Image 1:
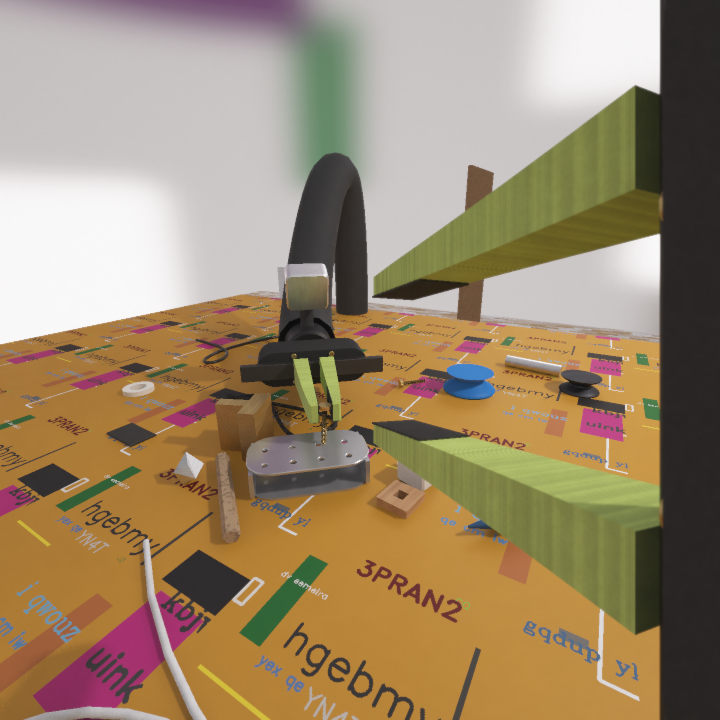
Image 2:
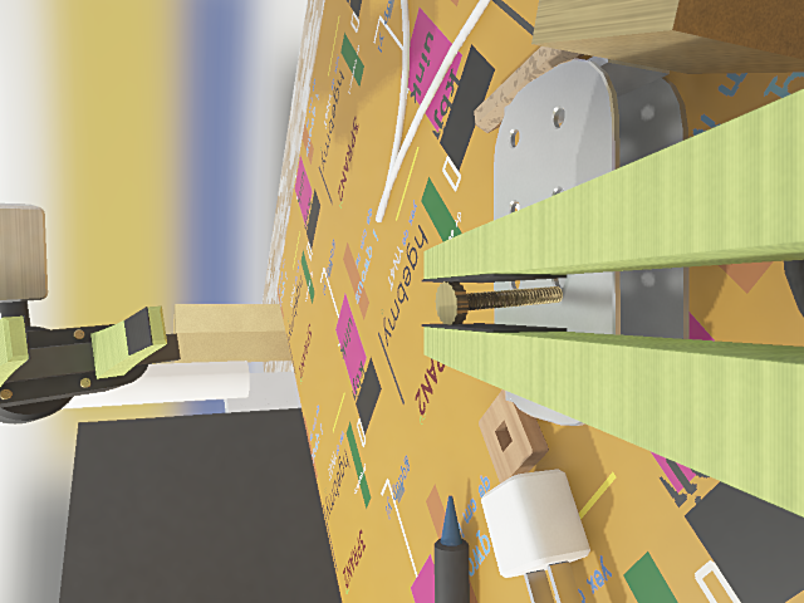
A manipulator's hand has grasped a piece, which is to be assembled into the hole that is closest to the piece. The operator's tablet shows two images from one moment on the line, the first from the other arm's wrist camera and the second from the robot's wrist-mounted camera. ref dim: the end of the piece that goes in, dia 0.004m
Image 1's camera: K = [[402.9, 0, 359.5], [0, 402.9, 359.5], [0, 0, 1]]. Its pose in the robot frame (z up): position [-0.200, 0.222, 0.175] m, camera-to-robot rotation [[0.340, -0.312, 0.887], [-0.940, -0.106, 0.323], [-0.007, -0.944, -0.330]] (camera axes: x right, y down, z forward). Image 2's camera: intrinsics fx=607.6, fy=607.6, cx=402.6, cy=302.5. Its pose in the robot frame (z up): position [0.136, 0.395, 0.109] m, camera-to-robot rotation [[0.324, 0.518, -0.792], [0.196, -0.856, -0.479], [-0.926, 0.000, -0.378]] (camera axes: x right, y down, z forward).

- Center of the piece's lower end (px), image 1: [323, 443]
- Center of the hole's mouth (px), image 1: [318, 444]
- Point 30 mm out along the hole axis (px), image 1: [316, 407]
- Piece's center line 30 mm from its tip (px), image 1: [324, 404]
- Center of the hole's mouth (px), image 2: [558, 278]
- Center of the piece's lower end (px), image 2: [557, 294]
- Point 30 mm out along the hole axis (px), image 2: [443, 276]
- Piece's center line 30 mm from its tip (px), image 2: [446, 303]
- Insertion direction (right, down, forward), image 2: [0.93, 0.00, 0.38]
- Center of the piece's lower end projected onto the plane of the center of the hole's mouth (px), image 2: [559, 294]
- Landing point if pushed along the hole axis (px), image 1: [323, 443]
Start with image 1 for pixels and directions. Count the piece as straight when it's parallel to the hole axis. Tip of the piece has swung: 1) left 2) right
1
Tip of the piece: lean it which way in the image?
Right
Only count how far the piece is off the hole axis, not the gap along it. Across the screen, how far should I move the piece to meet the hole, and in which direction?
3.7 mm to the left
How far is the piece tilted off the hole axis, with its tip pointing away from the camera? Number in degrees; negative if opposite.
-3
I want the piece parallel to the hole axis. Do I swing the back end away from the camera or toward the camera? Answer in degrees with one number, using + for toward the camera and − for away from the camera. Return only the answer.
3
